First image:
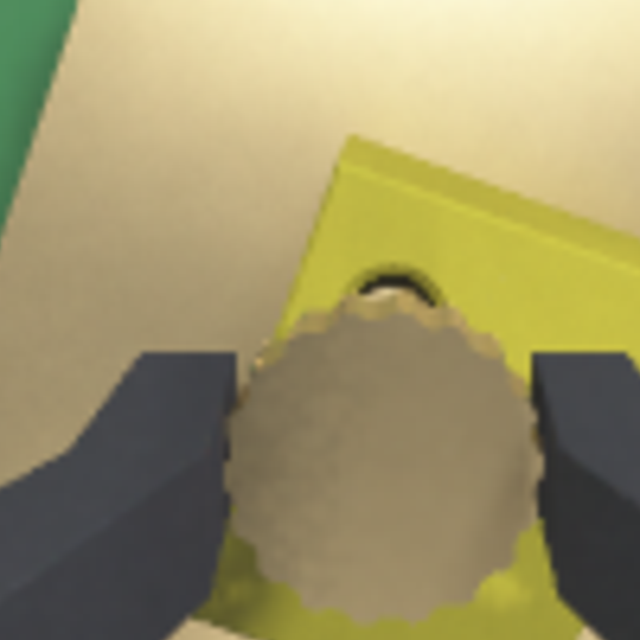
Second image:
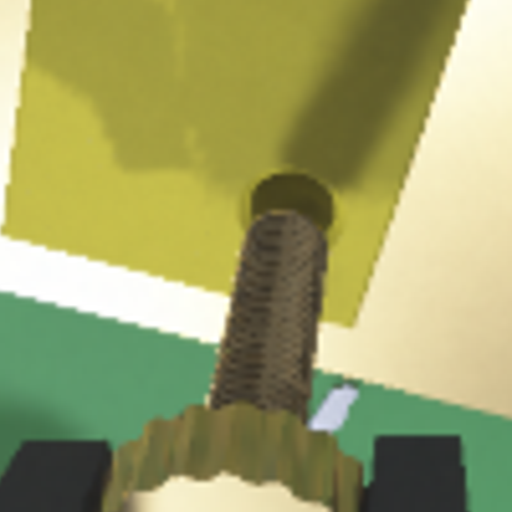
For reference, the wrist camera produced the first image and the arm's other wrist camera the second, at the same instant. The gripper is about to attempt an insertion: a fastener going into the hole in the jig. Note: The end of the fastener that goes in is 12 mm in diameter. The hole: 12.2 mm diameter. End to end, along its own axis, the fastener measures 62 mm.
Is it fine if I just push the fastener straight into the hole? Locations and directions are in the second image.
Yes. It's lined up and straight, so guide it straight in.

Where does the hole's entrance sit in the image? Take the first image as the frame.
(392, 321)

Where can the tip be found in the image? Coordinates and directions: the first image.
(391, 333)

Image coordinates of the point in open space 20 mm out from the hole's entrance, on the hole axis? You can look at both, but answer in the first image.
(390, 353)

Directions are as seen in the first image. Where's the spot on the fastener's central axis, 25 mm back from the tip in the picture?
(388, 377)

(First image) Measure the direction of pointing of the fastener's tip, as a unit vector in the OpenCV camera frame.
[0.02, -0.15, 0.99]

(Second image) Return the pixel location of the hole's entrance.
(291, 214)

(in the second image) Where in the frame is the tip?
(286, 244)

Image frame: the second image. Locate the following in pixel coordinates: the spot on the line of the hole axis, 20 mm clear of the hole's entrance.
(277, 296)

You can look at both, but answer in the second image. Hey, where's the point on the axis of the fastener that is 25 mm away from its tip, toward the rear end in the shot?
(267, 355)

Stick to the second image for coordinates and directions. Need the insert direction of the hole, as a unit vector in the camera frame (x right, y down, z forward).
[-0.04, -0.65, 0.76]

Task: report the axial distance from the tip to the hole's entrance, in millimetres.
7.8

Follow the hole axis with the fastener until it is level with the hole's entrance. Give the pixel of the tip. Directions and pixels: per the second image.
(291, 214)

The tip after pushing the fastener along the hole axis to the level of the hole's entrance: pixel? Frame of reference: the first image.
(392, 322)
